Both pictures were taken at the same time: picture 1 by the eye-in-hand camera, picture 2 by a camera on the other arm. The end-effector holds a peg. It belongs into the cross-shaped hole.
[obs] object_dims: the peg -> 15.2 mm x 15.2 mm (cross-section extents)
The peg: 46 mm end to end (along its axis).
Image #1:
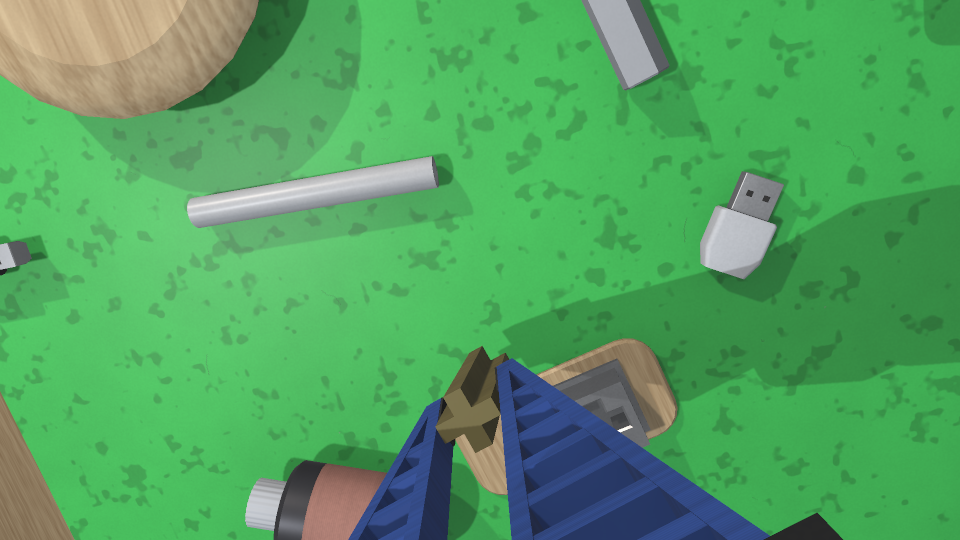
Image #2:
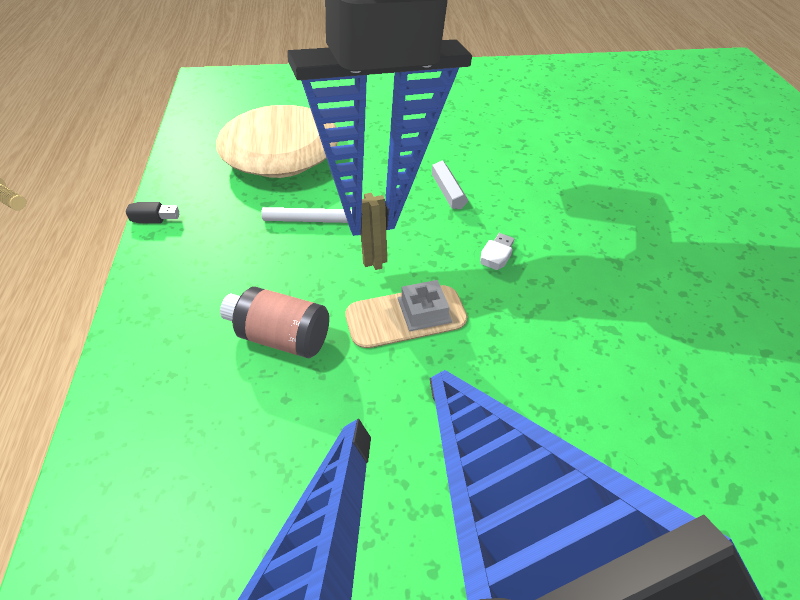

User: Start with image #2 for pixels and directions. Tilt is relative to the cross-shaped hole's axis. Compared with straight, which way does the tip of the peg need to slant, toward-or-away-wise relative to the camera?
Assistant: Away from the camera

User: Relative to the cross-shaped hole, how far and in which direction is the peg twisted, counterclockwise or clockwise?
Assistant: It's twisted 4° counterclockwise.

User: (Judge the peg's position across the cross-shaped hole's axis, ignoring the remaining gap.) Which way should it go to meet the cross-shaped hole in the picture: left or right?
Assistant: Right

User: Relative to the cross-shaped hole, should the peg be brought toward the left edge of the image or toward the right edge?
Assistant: It should be brought toward the right edge.

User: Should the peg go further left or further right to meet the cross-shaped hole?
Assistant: right

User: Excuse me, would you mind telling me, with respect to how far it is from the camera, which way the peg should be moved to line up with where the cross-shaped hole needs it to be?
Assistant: Nearer the camera

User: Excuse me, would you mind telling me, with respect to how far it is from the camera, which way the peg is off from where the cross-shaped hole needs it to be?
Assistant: Too far from the camera

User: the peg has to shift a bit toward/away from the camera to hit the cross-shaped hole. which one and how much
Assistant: toward, 25.9 mm

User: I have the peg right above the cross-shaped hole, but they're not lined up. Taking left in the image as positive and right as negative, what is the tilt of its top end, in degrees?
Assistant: 2°

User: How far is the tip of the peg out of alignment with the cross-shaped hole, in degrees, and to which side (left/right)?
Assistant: 2 degrees, right

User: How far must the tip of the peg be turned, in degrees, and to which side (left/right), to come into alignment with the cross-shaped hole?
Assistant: 2 degrees, left
